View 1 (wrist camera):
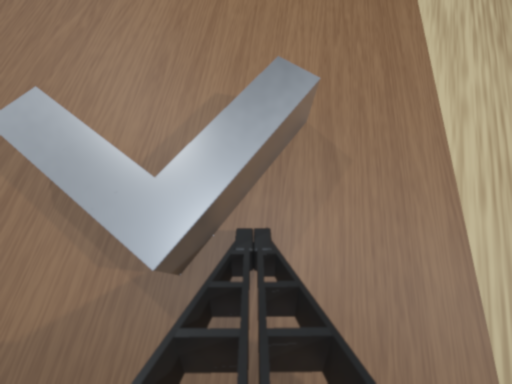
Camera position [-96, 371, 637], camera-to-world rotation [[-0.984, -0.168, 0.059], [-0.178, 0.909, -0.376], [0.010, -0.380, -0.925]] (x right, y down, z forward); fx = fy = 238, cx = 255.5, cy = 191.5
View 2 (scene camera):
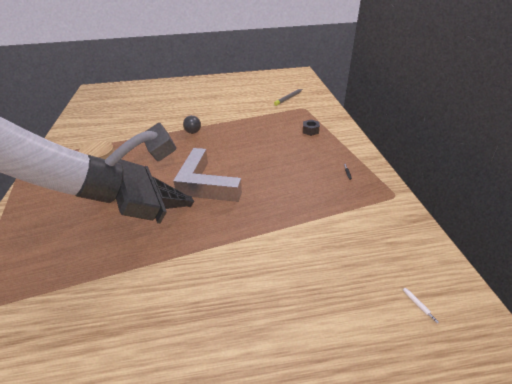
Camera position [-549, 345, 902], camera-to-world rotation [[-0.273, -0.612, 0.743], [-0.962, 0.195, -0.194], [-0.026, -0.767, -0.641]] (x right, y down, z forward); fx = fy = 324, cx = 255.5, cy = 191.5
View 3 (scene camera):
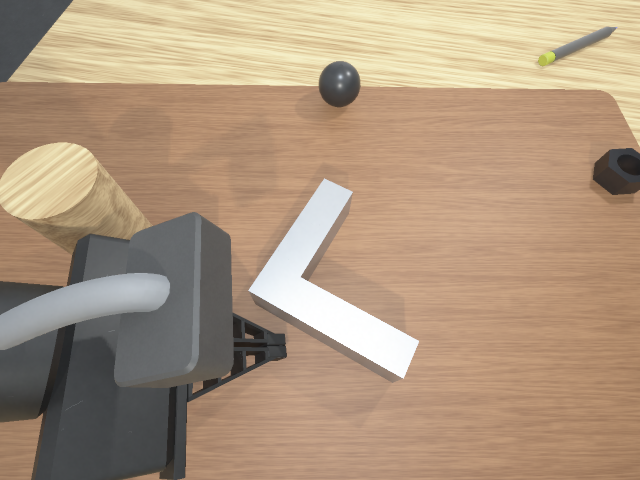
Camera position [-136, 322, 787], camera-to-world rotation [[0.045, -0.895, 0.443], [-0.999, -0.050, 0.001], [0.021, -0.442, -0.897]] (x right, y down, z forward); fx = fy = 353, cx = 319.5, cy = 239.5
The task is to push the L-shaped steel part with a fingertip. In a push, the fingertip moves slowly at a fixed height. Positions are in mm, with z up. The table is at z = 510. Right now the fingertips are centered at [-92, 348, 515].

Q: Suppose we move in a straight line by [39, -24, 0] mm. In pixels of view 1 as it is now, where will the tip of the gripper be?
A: [192, 184]

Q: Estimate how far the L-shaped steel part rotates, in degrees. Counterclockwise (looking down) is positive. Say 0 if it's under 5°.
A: 0

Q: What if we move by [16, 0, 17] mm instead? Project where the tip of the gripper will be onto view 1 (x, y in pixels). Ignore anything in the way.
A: [218, 224]

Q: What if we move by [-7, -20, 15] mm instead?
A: [275, 193]
